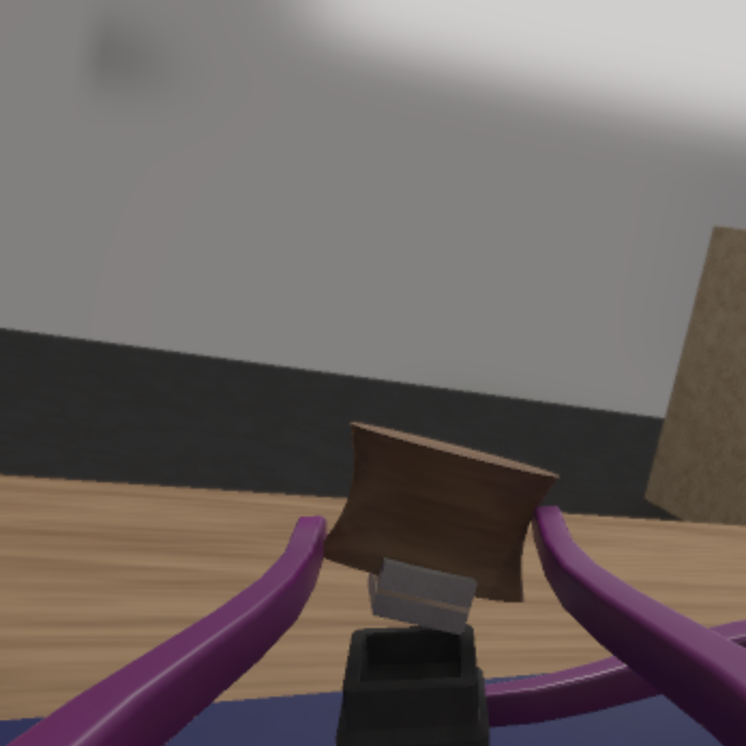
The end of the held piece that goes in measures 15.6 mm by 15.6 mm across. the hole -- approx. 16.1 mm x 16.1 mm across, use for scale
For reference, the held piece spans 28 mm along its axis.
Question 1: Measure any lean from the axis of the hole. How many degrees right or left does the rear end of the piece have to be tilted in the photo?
18° left.
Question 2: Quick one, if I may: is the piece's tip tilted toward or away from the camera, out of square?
Toward
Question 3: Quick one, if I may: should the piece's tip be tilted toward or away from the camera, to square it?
Away
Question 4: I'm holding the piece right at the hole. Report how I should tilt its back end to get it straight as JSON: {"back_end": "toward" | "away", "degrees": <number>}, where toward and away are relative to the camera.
{"back_end": "toward", "degrees": 7}
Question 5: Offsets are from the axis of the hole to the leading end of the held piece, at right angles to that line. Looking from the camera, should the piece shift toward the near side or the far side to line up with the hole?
Near side
